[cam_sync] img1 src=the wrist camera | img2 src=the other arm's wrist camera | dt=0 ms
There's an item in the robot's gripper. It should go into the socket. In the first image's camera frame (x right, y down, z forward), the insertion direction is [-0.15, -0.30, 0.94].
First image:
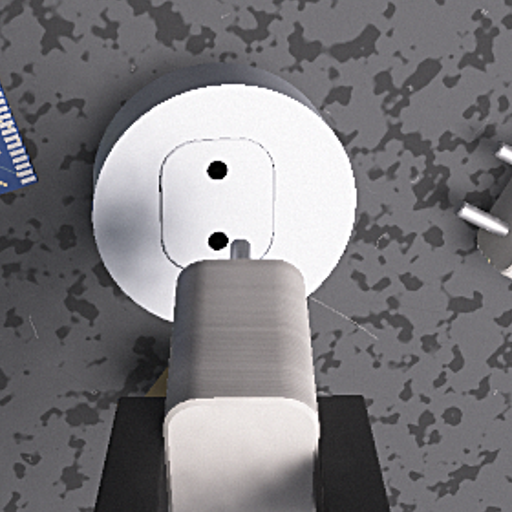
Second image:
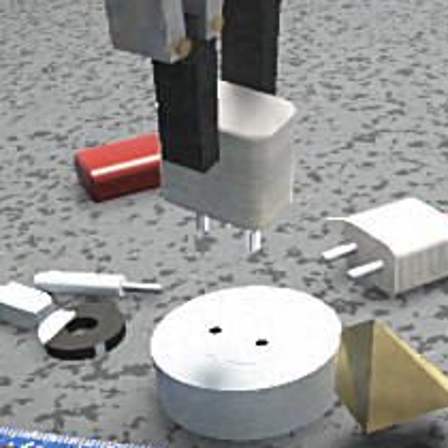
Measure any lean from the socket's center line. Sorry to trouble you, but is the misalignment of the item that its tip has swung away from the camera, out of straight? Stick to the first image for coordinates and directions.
No
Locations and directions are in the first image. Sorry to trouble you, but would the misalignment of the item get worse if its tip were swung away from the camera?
No
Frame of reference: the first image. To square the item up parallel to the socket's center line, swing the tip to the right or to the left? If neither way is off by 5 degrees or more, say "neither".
left
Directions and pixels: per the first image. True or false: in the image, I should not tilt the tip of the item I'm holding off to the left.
False
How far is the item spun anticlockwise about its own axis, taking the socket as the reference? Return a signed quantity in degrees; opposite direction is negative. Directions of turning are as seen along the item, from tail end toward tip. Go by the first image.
1.2
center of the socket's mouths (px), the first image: [217, 206]
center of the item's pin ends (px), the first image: [240, 282]
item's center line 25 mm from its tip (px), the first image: [241, 370]
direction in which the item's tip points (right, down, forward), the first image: [0.00, -0.47, 0.88]
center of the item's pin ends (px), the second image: [227, 237]
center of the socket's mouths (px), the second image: [238, 336]
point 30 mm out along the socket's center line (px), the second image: [229, 260]
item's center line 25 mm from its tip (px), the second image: [226, 175]
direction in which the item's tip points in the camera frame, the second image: [-0.01, 0.67, 0.74]
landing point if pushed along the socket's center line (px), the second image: [238, 336]
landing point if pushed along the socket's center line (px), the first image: [217, 206]
